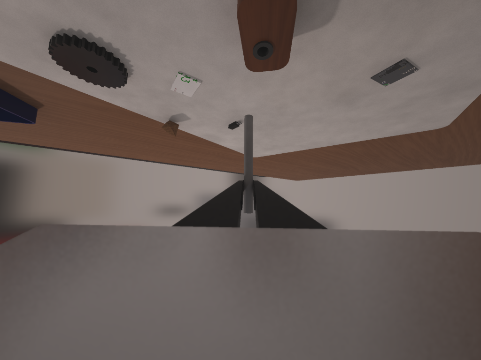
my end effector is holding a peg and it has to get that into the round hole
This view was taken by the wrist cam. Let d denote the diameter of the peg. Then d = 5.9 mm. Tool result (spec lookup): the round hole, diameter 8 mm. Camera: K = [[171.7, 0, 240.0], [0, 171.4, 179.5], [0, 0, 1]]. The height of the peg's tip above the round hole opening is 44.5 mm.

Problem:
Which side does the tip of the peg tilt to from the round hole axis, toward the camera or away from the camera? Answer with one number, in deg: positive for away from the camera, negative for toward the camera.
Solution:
0.0

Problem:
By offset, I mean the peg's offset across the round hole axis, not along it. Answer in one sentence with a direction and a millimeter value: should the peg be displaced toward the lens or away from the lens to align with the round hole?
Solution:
It should be displaced 4 mm toward the lens.

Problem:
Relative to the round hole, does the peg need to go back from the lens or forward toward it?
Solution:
Forward toward the lens, 4 mm.

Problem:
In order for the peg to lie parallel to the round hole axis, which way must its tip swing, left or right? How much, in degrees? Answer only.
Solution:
0.4° right

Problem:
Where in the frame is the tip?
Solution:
(248, 116)

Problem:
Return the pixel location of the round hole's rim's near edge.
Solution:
(263, 46)

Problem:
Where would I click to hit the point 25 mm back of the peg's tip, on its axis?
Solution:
(248, 152)

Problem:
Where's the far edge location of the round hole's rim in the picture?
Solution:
(262, 56)

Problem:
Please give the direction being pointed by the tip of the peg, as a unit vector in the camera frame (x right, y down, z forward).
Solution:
[0.01, -0.99, 0.12]

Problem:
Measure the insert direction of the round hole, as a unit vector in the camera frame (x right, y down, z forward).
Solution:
[0.02, -0.99, 0.12]

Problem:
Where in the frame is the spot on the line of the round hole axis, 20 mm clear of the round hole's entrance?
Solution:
(262, 78)

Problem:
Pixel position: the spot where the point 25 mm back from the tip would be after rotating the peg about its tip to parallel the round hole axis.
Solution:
(248, 152)

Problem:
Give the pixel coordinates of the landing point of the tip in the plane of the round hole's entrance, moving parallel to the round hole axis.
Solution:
(249, 57)
